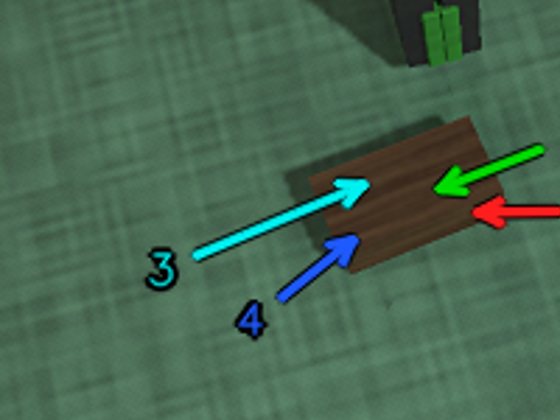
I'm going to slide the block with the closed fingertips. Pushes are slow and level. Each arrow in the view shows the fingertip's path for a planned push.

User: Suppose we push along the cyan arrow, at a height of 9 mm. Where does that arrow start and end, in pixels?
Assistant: From (196, 255) to (363, 184)

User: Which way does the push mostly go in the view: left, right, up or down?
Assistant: right

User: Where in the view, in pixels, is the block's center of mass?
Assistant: (409, 196)

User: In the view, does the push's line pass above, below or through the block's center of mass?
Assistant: Above it

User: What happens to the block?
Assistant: It slides, and turns clockwise by about 5° (seen from above).
